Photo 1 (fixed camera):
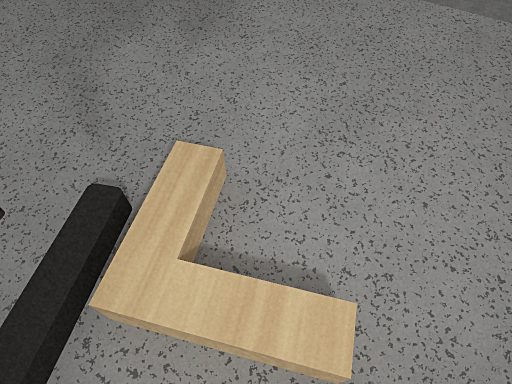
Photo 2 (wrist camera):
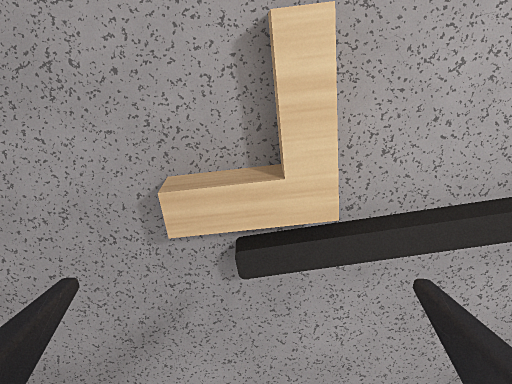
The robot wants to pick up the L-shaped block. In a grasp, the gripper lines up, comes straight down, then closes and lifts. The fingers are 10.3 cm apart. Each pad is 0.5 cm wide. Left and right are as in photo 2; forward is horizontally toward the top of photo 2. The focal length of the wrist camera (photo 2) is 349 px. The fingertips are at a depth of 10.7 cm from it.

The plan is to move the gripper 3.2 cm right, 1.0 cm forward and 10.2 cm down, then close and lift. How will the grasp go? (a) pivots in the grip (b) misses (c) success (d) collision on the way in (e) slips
c

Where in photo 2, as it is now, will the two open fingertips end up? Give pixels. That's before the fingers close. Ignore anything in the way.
(213, 152) and (394, 154)

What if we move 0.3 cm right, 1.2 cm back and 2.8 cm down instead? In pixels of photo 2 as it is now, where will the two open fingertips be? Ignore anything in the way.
(125, 263) and (385, 264)

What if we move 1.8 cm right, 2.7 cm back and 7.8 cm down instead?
(187, 231) and (376, 232)

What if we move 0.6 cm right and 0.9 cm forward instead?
(94, 259) and (439, 260)
